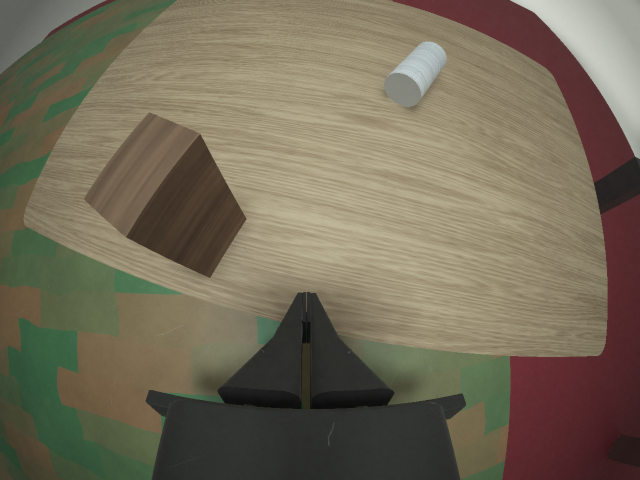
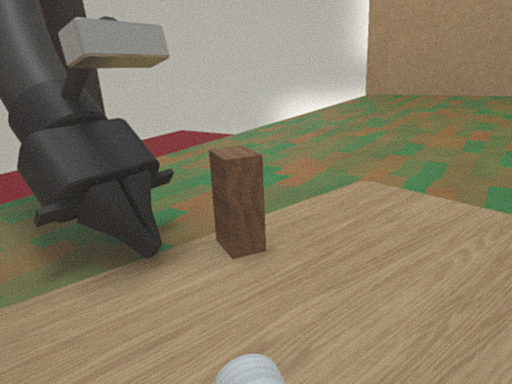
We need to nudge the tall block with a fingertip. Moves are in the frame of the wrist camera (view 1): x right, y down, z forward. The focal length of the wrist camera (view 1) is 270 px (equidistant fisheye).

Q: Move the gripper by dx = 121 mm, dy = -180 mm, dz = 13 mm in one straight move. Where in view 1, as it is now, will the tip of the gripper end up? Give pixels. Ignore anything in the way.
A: [469, 45]

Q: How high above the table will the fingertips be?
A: 52 mm

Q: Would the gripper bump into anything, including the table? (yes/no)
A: no

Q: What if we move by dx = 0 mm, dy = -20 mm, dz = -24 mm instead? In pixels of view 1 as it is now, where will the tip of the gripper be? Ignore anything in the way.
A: [303, 269]

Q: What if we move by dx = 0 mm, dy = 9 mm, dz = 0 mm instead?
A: [306, 321]
